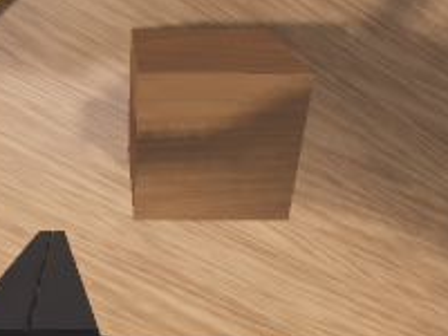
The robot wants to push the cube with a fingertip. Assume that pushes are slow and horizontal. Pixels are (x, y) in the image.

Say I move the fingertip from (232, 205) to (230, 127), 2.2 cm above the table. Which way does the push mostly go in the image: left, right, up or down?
up

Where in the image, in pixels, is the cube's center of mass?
(204, 118)

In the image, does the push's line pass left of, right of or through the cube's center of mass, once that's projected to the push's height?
Right of it

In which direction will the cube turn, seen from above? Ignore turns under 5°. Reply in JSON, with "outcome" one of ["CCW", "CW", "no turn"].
{"outcome": "CCW"}
